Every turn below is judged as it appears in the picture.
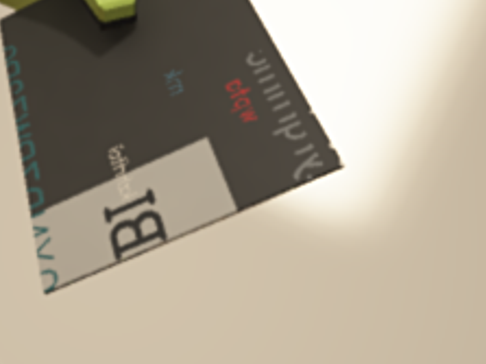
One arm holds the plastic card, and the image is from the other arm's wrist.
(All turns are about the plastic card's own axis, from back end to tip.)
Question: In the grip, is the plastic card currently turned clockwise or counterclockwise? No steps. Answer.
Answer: Counterclockwise
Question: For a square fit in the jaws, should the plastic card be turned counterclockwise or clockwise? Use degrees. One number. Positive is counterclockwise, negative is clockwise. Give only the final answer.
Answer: -21
